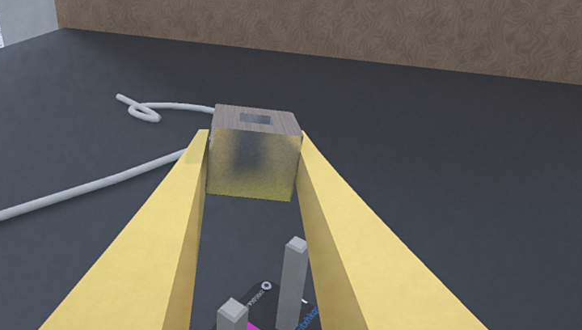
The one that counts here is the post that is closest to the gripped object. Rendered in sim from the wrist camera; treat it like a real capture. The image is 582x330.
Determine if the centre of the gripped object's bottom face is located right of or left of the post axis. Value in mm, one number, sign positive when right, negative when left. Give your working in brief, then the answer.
Bottom at [247, 180], post at [233, 307]
Gap along the axis ≈ 46.1 mm
Pushed straight on, it lands at [239, 301]
Its miss has a component of 6.4 px right
Scale that way ≈ 3.14 px/mm
Offset = 6.4 / 3.14 = 2.0 mm
=> +2.0
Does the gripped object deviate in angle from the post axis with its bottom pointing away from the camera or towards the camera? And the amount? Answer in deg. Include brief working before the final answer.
Bottom at [247, 180]
10 mm back along its center line: [252, 145]
If it were straight, that would be at [249, 147]
The difference has a component of 2.6 px away from the camera
At about 1.79 px/mm, that's 2.6 / 1.79 = 1.5 mm
Its top leans asin(1.5 / 10) = 9° that way, so its bottom points towards the camera
=> 9° towards
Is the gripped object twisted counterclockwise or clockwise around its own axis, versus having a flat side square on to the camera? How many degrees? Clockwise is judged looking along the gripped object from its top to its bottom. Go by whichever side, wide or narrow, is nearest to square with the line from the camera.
5° counterclockwise
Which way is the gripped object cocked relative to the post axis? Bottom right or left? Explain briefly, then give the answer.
Bottom at [247, 180]
10 mm back along its center line: [252, 145]
If it were straight, that would be at [249, 147]
The difference has a component of 2.5 px right
At about 3.83 px/mm, that's 2.5 / 3.83 = 0.7 mm
Its top leans asin(0.7 / 10) = 4° that way, so its bottom points left
=> left
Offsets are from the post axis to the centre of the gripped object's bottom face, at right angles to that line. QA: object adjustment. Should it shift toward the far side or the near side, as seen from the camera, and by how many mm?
Near side, 2.5 mm
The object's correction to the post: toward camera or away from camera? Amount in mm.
Toward camera, 2.5 mm.
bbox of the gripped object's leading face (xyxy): [204, 160, 292, 203]
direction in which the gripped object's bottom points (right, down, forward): [-0.12, 0.94, 0.32]
